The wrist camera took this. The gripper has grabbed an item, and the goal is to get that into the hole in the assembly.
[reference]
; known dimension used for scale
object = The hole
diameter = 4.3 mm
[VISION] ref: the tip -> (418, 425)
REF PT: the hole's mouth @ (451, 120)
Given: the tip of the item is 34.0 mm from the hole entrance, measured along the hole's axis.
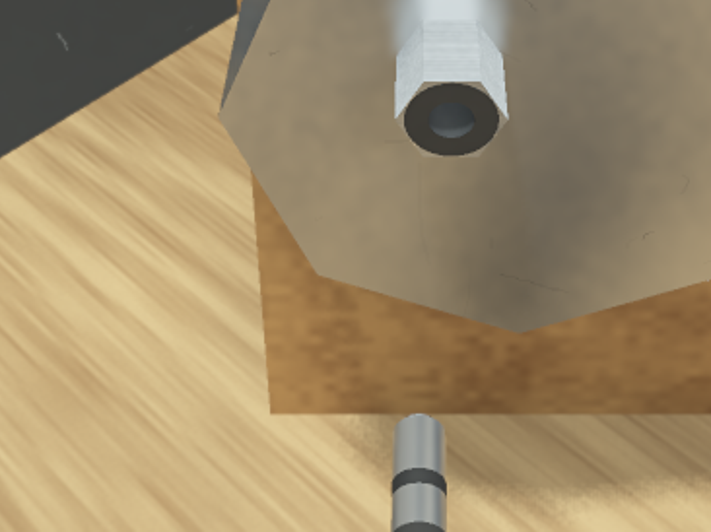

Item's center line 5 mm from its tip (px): (418, 497)
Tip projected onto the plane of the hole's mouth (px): (418, 85)
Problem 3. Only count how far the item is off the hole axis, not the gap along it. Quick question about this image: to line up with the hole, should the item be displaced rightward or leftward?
It should be displaced rightward.
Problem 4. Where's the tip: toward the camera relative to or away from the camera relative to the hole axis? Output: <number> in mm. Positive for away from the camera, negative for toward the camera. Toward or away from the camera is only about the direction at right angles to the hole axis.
-4
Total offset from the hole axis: 5 mm
